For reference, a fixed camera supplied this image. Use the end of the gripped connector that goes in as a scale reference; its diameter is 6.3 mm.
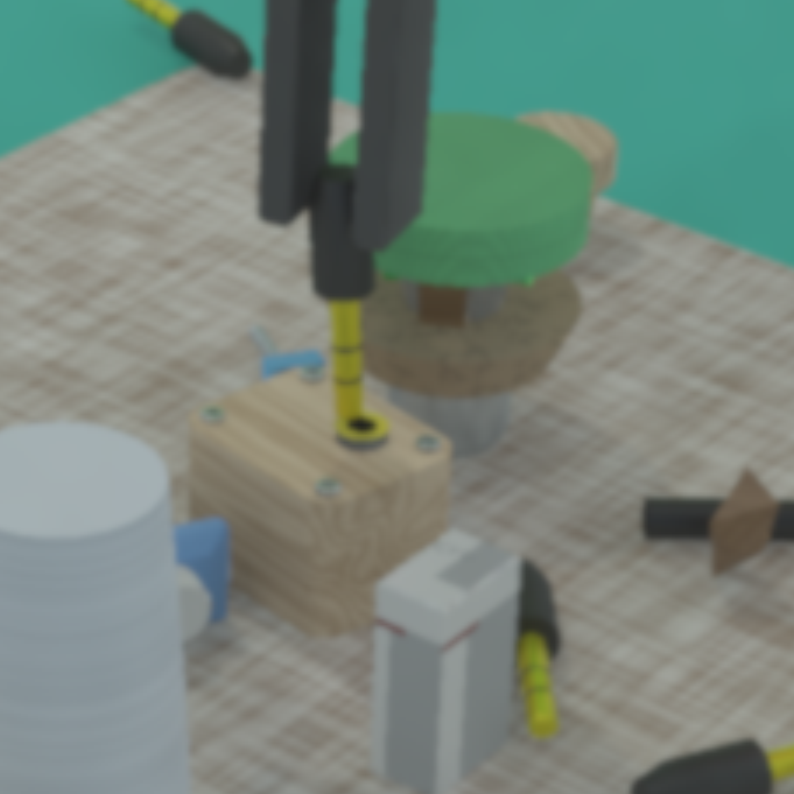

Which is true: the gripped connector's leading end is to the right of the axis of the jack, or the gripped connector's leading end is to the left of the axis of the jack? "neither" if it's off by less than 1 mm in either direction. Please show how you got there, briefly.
Tip at (349, 414), jack at (361, 425)
Gap along the axis ≈ 0.7 mm
Pushed straight in, it lands at (349, 417)
Its miss has a component of 12.6 px left
Scale that way ≈ 4.79 px/mm
Offset = 12.6 / 4.79 = 2.6 mm
Answer: left

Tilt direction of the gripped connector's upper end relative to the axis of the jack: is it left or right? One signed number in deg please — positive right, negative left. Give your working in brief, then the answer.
Tip at (349, 414)
50 mm back along its center line: (339, 198)
If it were straight, that would be at (356, 197)
The difference has a component of 16.6 px left
At about 5.01 px/mm, that's 16.6 / 5.01 = 3.3 mm
Its upper end leans asin(3.3 / 50) = 4° that way, so its tip points right
Answer: -4

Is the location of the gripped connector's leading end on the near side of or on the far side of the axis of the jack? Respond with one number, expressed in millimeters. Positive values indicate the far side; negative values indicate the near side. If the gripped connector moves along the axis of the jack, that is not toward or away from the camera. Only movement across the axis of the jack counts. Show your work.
Tip at (349, 414), jack at (361, 425)
Gap along the axis ≈ 0.7 mm
Pushed straight in, it lands at (349, 417)
Its miss has a component of 7.0 px to the far side
Scale that way ≈ 2.44 px/mm
Offset = 7.0 / 2.44 = 2.9 mm
Answer: 2.9
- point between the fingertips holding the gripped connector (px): (339, 221)
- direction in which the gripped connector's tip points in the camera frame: [0.02, 0.80, 0.60]
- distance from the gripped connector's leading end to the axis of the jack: 3.9 mm
